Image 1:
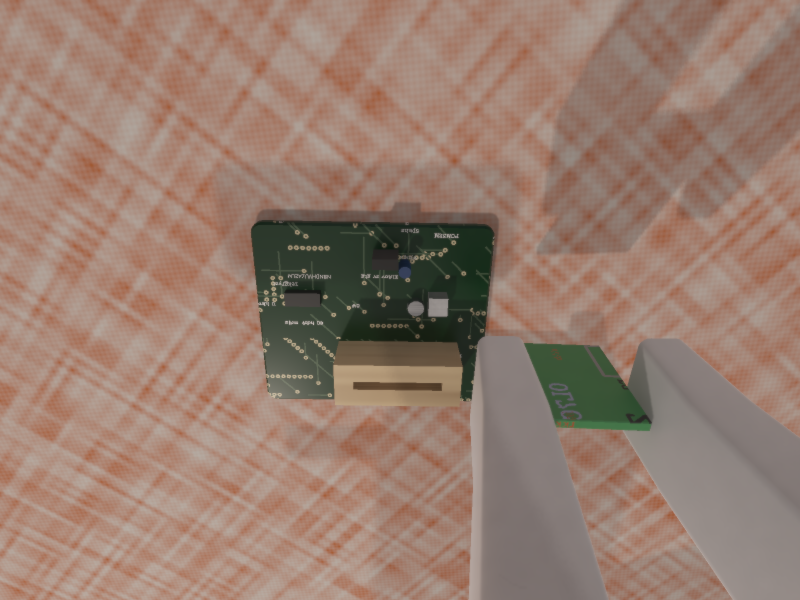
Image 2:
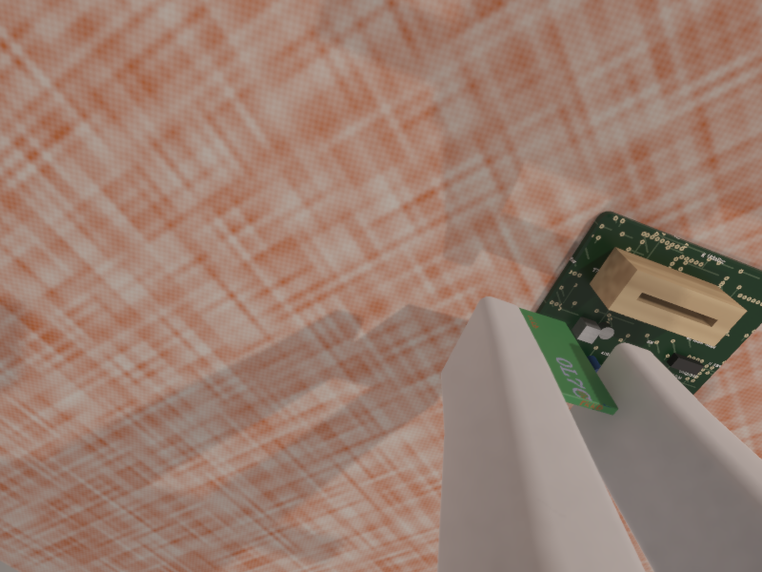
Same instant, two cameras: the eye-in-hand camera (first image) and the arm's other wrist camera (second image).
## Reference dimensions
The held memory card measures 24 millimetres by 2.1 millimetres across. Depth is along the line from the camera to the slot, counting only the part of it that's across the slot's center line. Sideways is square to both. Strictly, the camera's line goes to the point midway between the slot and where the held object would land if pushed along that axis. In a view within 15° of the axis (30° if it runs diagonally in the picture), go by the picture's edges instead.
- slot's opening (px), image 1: (397, 386)
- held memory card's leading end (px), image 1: (551, 347)
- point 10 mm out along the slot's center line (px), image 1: (397, 408)
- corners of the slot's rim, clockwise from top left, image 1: (353, 381), (442, 383), (441, 390), (353, 389)
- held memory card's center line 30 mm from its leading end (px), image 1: (587, 418)
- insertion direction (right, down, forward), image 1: [0.00, -0.40, 0.92]
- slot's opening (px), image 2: (677, 310)
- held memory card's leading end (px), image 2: (523, 312)
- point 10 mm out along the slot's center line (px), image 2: (698, 331)
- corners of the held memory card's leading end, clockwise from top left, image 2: (485, 296), (564, 321), (560, 327), (481, 302)
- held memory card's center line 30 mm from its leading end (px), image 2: (564, 392)
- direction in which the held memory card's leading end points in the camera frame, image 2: [-0.02, -0.51, 0.86]
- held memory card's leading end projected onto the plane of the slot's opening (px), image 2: (521, 307)
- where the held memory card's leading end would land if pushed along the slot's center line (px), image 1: (548, 342)
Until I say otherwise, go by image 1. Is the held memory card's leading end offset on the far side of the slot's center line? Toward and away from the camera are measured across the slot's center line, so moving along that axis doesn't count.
no
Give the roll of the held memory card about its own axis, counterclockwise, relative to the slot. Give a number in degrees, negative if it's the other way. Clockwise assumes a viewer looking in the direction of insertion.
0
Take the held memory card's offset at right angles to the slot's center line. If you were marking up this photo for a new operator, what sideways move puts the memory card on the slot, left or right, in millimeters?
Left, 41.9 mm
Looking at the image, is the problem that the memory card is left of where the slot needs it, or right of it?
It's right of it.
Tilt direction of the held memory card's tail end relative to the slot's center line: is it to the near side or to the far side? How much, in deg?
near side, 1 deg
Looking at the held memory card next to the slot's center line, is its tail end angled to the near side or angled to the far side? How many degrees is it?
near side, 1 deg
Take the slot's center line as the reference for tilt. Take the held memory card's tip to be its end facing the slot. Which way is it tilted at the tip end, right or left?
right
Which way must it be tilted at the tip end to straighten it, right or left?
left
